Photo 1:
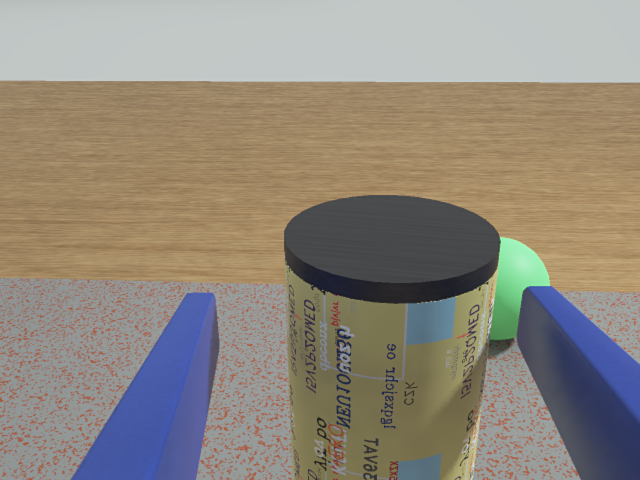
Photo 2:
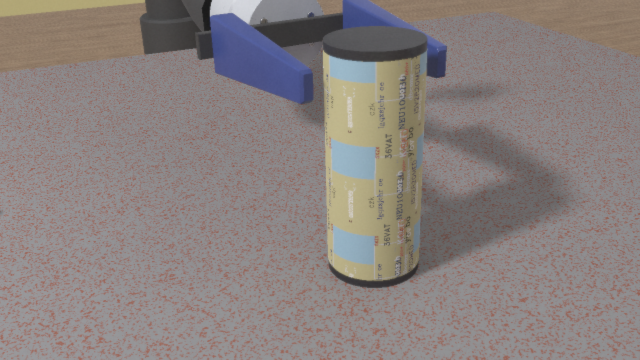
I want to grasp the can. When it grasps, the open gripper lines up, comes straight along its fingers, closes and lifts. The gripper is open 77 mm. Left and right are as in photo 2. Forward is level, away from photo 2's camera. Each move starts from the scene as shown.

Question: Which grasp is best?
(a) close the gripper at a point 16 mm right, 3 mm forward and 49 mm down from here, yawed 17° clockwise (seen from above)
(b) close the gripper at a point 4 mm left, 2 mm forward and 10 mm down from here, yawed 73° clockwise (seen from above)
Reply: (b)

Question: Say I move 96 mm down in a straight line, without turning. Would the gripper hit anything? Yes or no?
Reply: Yes

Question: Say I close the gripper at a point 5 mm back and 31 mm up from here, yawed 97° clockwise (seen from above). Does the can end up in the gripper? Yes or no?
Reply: No

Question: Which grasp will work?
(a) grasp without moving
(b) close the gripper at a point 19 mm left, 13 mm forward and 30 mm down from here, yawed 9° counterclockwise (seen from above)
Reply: (a)
